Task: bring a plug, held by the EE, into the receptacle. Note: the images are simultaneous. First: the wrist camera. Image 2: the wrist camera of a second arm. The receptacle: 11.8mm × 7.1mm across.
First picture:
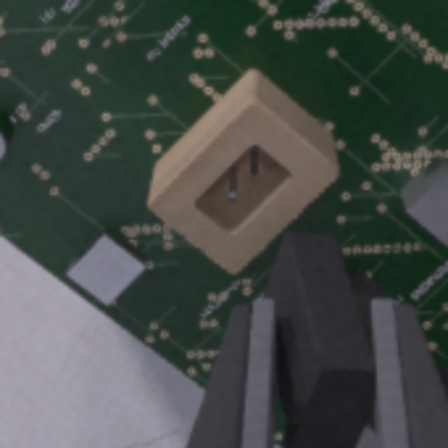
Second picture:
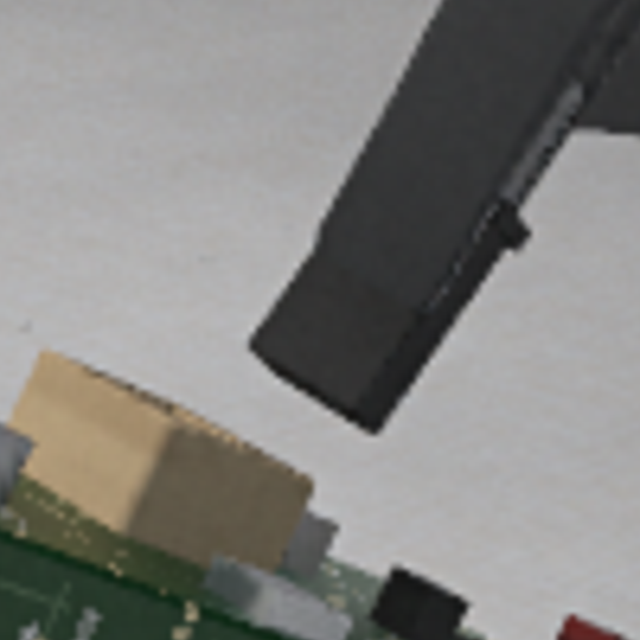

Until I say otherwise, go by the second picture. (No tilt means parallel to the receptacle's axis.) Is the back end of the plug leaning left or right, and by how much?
Right, 10°
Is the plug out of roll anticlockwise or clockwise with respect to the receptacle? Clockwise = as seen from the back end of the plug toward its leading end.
anticlockwise
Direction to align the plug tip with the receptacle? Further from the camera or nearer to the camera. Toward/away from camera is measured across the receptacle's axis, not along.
nearer
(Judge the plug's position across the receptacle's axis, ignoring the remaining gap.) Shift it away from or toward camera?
Toward
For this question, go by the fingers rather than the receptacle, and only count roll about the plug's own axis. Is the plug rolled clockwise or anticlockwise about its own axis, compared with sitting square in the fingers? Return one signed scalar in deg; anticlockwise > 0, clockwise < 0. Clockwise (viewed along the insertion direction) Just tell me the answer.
-19
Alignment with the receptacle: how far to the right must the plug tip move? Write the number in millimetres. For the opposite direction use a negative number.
-8.6
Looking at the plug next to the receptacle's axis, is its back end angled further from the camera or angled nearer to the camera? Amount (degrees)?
7° further
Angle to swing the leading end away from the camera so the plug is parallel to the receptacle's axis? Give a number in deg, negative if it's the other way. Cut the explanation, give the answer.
7
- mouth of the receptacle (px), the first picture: (243, 190)
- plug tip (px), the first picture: (297, 269)
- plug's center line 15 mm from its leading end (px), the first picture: (324, 370)
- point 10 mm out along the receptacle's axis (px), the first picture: (242, 236)
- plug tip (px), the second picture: (310, 392)
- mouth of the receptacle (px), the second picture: (179, 412)
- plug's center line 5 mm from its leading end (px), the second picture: (345, 341)
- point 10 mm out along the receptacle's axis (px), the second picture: (234, 296)
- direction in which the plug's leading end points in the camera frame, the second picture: [-0.57, 0.82, -0.08]
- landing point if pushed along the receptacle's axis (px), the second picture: (279, 456)
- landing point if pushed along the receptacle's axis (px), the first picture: (295, 242)
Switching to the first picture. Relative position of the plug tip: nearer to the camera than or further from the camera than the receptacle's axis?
further
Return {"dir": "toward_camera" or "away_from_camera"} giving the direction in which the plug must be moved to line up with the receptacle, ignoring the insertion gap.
{"dir": "toward_camera"}
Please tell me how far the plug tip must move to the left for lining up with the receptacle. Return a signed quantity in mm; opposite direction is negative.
6.5
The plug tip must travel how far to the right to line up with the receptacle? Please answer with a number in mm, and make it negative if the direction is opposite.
-6.5
